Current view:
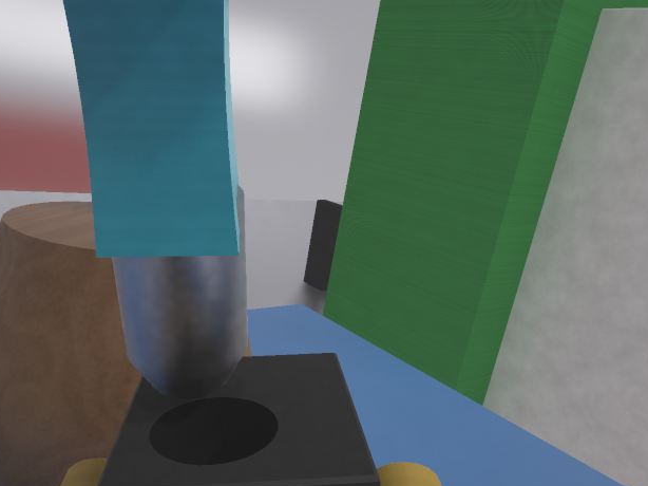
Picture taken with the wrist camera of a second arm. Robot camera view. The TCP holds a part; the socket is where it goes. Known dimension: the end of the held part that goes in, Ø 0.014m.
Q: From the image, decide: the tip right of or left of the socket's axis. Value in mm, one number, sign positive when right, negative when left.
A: -2.2

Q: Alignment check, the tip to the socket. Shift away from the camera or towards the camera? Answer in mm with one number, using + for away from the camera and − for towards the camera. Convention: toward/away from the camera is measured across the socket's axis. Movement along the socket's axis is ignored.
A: -7.4

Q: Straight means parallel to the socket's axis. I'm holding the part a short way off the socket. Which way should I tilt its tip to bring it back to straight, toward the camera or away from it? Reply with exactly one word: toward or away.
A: toward

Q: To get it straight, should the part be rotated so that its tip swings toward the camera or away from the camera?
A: Toward the camera

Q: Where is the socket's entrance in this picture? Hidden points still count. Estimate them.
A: x=214, y=427

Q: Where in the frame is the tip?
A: x=190, y=373

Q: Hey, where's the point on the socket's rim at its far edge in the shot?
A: x=211, y=397

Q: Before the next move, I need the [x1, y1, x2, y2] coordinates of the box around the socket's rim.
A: [149, 397, 277, 465]

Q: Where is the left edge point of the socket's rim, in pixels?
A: x=149, y=435

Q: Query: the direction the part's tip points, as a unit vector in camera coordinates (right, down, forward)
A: [-0.02, 0.86, 0.51]

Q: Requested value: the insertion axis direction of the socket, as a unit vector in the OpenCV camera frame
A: [0.02, 0.94, 0.34]

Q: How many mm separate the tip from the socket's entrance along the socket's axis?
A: 3.5 mm

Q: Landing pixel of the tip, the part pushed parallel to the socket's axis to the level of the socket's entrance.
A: x=192, y=398

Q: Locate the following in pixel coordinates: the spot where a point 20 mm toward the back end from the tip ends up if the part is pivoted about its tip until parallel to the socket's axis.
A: x=176, y=208

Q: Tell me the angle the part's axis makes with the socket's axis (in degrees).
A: 11.2
